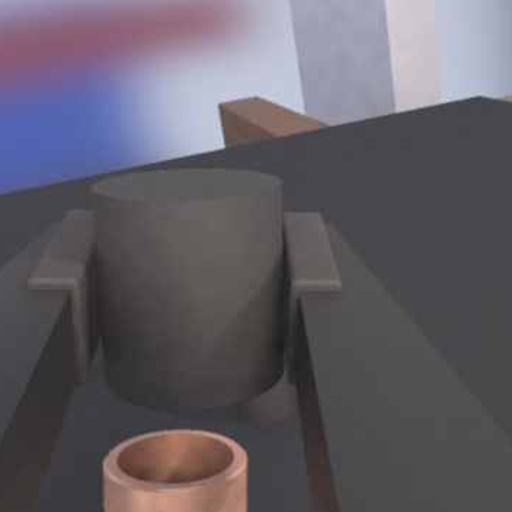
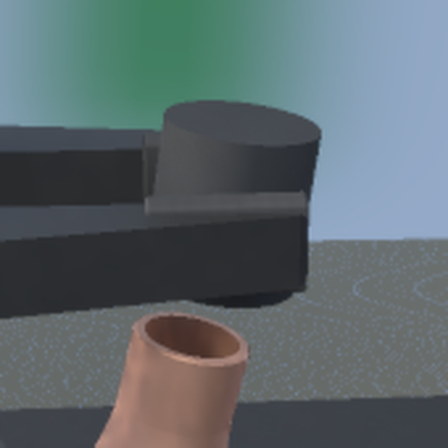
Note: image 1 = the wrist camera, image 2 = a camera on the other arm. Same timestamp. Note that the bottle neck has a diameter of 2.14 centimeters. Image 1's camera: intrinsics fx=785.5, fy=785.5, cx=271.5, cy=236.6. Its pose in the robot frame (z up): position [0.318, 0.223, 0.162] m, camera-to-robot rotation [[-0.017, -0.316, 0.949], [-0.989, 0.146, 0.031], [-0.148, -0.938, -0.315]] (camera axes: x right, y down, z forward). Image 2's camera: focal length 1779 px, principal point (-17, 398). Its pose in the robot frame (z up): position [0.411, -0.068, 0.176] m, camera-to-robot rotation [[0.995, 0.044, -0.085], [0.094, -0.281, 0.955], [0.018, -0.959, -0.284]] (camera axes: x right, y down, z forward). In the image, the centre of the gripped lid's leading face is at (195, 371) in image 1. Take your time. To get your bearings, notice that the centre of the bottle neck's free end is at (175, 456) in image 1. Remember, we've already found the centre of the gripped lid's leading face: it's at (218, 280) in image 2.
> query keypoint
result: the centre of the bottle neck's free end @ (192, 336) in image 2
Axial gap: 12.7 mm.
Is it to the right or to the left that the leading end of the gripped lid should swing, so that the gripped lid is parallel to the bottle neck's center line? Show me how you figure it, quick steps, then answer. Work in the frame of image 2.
Leading end at (218, 280)
20 mm back along its center line: (235, 171)
If it were straight, that would be at (245, 174)
The difference has a component of 10.5 px to the left
At about 5.87 px/mm, that's 10.5 / 5.87 = 1.8 mm
Its back end leans asin(1.8 / 20) = 5° that way, so its leading end points to the right
=> Left
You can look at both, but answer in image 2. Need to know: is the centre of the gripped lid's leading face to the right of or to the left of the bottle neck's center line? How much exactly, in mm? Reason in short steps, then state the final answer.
Leading end at (218, 280), bottle neck at (192, 336)
Gap along the axis ≈ 12.7 mm
Pushed straight on, it lands at (202, 345)
Its miss has a component of 12.1 px to the right
Scale that way ≈ 5.59 px/mm
Offset = 12.1 / 5.59 = 2.2 mm
=> Right, 2.2 mm
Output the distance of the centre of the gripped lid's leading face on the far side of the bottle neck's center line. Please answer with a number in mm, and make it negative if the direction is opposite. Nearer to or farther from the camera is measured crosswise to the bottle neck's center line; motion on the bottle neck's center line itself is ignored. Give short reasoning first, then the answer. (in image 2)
Image 2: leading end at (218, 280), bottle neck at (192, 336)
Image 1: leading end at (195, 371), bottle neck at (175, 456)
Let g be the gap along the axis, d the offset away from image 2's camera, and s the offset to the right in image 2
s ≈ 2.2 mm
In image 2 it looks 10.7 mm out along the axis: 0.92 g + 0.39 d = 10.7
In image 1 it looks 3.0 mm across the axis (right is positive): -0.98 d + 0.21 s = 3.0
Solving: g = 12.7 mm, d = -2.6 mm
=> -2.6
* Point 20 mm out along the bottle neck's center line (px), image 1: (174, 327)
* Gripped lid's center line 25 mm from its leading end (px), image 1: (188, 208)
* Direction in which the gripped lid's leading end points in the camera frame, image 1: [0.01, 0.97, 0.24]
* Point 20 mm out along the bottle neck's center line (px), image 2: (217, 234)
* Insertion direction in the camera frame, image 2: [-0.17, 0.88, 0.44]
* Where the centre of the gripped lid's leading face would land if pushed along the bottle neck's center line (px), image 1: (195, 451)
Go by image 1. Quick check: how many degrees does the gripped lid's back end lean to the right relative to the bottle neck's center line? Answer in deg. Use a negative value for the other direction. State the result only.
-2
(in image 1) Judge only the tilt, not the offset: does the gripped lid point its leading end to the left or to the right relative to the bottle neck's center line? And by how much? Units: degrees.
Right, 2 degrees
